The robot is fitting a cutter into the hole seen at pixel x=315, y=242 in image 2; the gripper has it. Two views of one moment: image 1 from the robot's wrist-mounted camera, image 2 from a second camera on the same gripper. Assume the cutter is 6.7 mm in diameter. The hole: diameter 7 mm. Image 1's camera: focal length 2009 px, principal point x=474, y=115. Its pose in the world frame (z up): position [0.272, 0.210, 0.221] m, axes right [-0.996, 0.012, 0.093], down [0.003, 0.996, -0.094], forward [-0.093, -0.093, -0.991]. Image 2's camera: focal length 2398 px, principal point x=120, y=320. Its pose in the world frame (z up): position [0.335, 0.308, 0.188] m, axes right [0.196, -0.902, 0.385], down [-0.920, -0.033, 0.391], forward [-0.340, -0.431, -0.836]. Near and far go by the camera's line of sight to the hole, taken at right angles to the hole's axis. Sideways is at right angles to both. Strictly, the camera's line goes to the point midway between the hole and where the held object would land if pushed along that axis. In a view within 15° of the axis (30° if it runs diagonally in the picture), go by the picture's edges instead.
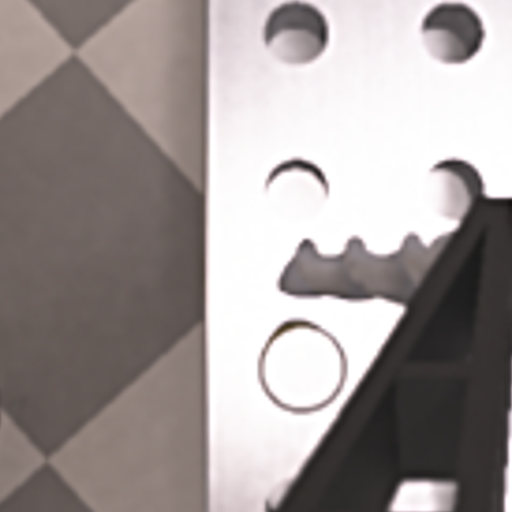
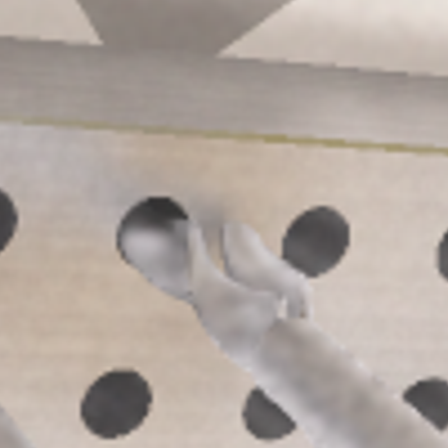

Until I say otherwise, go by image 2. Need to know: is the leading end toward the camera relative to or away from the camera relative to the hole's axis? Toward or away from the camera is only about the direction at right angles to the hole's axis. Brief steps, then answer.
Leading end at x=244, y=244, hole at x=315, y=242
Gap along the axis ≈ 1.6 mm
Pushed straight in, it lands at x=236, y=238
Its miss has a component of 64.0 px toward the camera
Scale that way ≈ 9.07 px/mm
Offset = 64.0 / 9.07 = 7.1 mm
Answer: Toward
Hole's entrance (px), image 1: x=297, y=189
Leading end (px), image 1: x=297, y=268
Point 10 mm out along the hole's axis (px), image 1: x=297, y=184
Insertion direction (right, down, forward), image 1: [-0.09, 0.09, 0.99]
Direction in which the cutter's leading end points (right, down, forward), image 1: [-0.35, 0.07, 0.93]
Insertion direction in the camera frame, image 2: [-0.38, -0.39, 0.84]
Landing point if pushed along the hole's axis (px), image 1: x=297, y=268
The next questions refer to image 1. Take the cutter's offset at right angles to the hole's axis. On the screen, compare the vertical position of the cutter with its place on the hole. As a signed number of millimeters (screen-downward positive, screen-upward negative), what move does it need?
-8.3 mm
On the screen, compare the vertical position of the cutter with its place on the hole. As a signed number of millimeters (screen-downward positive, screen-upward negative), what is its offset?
+8.3 mm
